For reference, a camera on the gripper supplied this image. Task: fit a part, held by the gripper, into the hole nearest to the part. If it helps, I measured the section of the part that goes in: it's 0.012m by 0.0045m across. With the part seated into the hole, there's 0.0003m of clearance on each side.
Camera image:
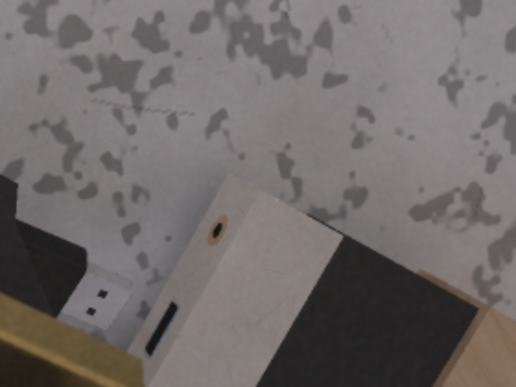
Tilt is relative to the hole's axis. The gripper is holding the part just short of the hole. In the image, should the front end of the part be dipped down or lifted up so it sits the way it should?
down

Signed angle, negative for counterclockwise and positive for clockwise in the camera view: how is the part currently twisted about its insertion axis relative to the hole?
21°

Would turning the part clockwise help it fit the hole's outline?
No.

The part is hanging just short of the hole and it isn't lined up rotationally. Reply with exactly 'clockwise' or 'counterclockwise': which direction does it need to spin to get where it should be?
counterclockwise
